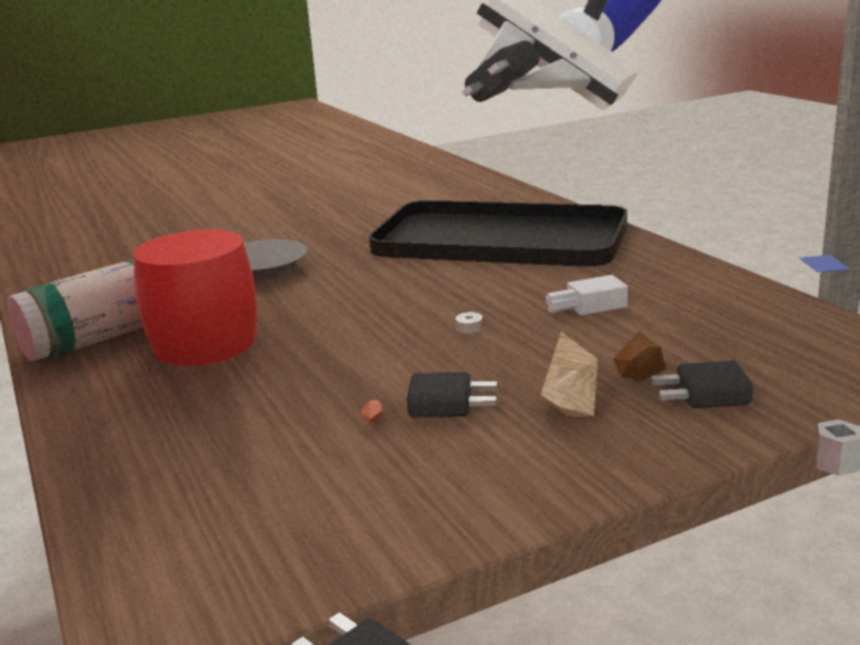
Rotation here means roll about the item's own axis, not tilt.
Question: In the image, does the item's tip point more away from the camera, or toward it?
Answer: toward
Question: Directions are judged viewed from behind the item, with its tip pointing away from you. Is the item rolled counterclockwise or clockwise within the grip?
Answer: counterclockwise
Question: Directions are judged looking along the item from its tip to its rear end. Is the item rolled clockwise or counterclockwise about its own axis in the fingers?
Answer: clockwise
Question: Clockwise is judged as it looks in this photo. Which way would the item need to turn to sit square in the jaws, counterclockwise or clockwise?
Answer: counterclockwise
